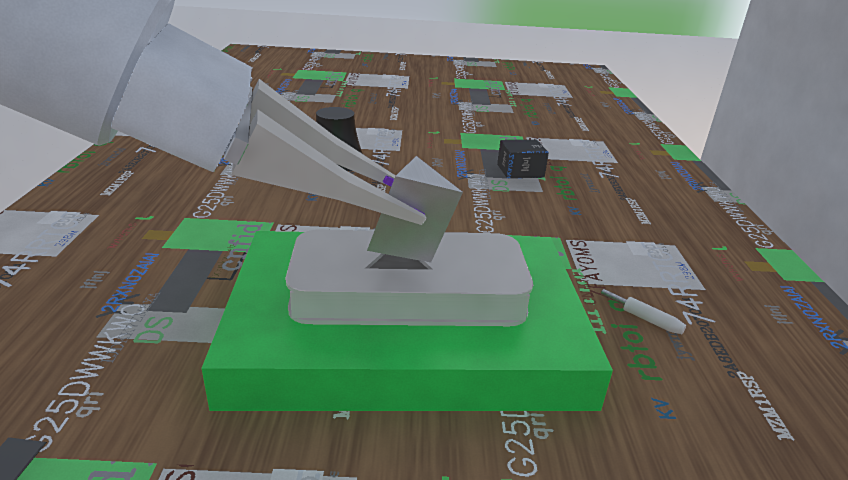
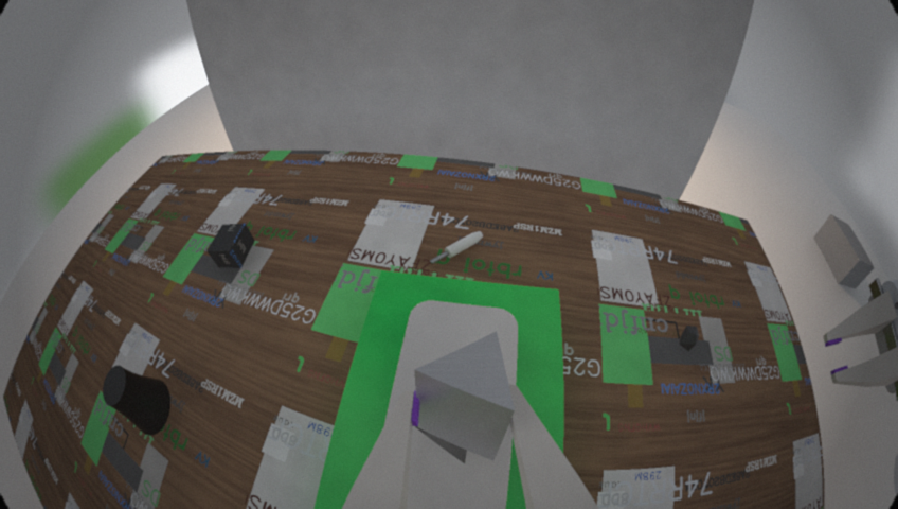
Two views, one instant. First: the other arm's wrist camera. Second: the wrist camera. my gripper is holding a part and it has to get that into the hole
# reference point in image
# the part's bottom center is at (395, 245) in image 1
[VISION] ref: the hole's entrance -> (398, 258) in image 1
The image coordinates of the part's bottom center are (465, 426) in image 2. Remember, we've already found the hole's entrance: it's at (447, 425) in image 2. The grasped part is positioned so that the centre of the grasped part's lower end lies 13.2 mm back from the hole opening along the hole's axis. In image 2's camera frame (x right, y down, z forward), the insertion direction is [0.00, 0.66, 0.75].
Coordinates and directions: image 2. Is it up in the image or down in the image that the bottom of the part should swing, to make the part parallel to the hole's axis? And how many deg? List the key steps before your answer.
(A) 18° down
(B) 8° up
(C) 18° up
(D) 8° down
Bottom at (465, 426)
30 mm back along its center line: (471, 390)
If it were straight, that would be at (469, 412)
The difference has a component of 23.3 px up in the image
At about 2.57 px/mm, that's 23.3 / 2.57 = 9.1 mm
Its back end leans asin(9.1 / 30) = 18° that way, so its bottom points down in the image
Final answer: C
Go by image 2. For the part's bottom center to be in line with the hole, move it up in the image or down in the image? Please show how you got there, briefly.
Bottom at (465, 426), hole at (447, 425)
Gap along the axis ≈ 13.2 mm
Pushed straight in, it lands at (464, 431)
Its miss has a component of 6.2 px down in the image
Scale that way ≈ 1.95 px/mm
Offset = 6.2 / 1.95 = 3.2 mm
Final answer: up
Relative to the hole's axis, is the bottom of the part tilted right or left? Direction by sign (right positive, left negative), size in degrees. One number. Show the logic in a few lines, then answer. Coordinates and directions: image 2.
Bottom at (465, 426)
30 mm back along its center line: (471, 390)
If it were straight, that would be at (469, 412)
The difference has a component of 3.5 px right
At about 2.74 px/mm, that's 3.5 / 2.74 = 1.3 mm
Its back end leans asin(1.3 / 30) = 2° that way, so its bottom points left
Final answer: -2
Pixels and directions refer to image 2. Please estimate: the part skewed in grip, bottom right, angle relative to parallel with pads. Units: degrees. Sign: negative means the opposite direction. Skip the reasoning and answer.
-6
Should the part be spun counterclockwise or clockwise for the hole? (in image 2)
Clockwise
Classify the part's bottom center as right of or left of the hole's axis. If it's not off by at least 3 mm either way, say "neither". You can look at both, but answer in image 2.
right
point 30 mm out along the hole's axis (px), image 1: (400, 210)
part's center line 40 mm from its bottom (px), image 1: (422, 180)
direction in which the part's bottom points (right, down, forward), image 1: [-0.35, 0.81, 0.46]
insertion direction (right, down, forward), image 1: [-0.05, 0.86, 0.51]
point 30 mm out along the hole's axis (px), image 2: (447, 412)
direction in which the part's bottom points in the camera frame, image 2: [-0.04, 0.85, 0.52]
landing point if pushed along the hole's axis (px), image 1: (395, 266)
